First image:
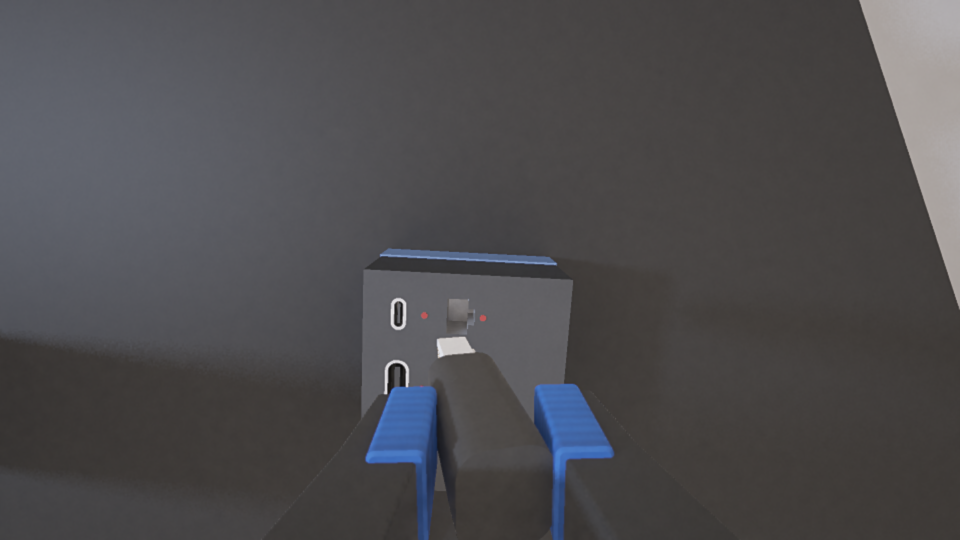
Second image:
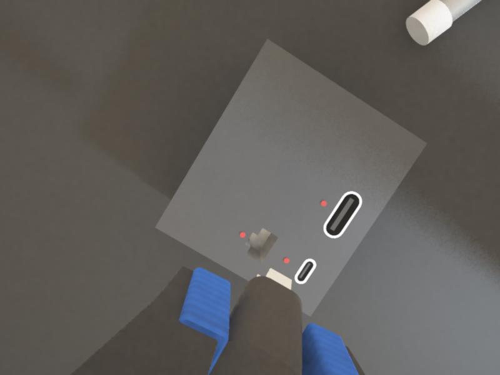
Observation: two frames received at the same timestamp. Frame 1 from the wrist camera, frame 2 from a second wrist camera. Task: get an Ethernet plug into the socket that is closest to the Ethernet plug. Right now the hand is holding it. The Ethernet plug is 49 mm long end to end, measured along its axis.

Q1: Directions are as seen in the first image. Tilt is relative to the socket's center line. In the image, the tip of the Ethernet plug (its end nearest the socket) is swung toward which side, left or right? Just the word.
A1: left

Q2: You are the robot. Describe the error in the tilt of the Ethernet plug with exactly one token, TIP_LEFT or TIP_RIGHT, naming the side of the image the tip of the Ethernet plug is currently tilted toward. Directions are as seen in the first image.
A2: TIP_LEFT

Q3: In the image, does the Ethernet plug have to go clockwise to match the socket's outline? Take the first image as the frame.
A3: Yes.

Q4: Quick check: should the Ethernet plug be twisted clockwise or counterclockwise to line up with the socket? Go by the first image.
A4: clockwise

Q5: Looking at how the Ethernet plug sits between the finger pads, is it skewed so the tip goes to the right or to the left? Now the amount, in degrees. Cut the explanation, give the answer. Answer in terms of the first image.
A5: left, 10.9 deg
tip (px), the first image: (451, 360)
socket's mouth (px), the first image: (457, 316)
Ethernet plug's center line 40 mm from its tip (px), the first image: (490, 458)
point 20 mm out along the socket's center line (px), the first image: (455, 336)
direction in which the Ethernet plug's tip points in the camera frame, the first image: [-0.22, -0.17, 0.96]
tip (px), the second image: (271, 291)
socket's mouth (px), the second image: (262, 245)
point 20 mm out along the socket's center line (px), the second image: (265, 264)
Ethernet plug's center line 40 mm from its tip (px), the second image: (253, 364)
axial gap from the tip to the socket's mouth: 39.3 mm
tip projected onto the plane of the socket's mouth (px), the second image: (262, 247)
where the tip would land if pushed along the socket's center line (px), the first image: (455, 315)
